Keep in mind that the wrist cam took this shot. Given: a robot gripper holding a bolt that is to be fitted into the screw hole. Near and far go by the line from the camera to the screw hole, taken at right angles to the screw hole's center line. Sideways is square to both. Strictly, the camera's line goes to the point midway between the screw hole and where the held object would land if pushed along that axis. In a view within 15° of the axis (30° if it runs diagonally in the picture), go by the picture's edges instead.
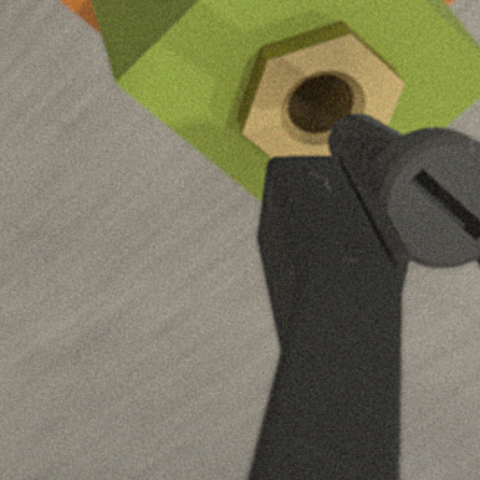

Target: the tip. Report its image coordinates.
(355, 139)
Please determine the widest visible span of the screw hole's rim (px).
69 px
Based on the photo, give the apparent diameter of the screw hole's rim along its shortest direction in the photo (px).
56 px
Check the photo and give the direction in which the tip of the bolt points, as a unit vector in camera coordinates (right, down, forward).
[0.04, -0.25, 0.97]
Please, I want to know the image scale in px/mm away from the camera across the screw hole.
7.8
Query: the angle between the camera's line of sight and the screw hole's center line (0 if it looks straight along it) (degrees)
32 degrees
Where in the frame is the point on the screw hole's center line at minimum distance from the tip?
(339, 138)
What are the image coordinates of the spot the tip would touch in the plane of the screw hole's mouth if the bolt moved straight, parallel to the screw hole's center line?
(337, 109)
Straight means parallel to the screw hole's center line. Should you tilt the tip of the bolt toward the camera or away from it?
toward
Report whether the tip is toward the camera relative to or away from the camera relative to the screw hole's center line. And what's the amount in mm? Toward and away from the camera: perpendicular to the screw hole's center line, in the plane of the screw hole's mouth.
Away, 1.0 mm
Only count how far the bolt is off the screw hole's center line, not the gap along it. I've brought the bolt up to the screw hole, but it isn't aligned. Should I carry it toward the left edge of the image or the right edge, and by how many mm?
The left edge, 1.3 mm
